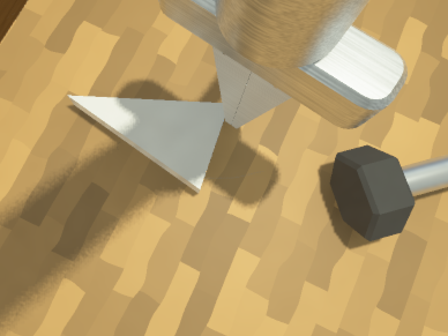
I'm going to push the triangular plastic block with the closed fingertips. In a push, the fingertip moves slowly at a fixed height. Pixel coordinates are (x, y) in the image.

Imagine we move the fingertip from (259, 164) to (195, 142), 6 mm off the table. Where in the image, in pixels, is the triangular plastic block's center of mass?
(165, 132)

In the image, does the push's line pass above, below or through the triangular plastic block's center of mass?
Through it

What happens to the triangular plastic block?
It slides along with almost no turn.
